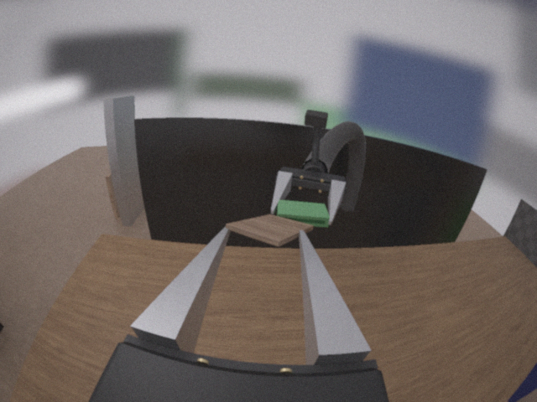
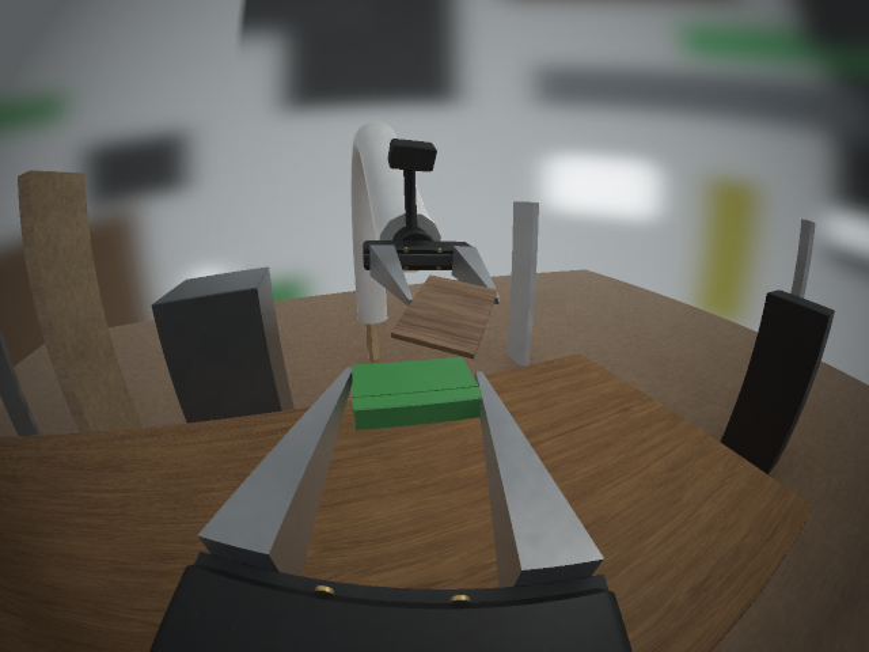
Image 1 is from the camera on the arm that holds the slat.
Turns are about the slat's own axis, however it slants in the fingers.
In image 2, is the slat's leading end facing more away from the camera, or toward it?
Toward
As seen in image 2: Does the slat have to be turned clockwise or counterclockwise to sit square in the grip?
Clockwise
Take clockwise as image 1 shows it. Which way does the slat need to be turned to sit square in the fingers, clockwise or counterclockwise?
Counterclockwise
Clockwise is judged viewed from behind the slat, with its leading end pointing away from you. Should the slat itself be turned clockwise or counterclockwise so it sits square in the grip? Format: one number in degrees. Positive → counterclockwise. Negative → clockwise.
+5
